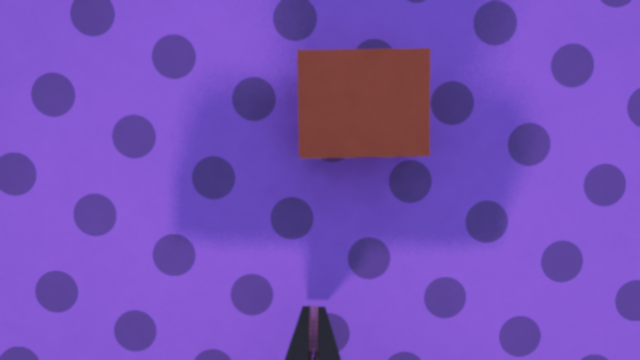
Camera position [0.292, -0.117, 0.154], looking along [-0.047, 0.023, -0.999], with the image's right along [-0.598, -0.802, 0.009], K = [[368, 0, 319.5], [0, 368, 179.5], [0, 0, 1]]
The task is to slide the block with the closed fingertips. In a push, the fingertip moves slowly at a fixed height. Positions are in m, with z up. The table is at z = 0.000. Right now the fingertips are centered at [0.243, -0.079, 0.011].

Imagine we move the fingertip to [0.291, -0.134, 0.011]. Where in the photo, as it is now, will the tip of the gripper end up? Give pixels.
[352, 137]

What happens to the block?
It slides along with almost no turn.

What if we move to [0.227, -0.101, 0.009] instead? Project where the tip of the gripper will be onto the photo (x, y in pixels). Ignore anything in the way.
[381, 313]

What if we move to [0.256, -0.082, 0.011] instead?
[298, 287]

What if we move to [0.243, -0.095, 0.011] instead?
[345, 293]
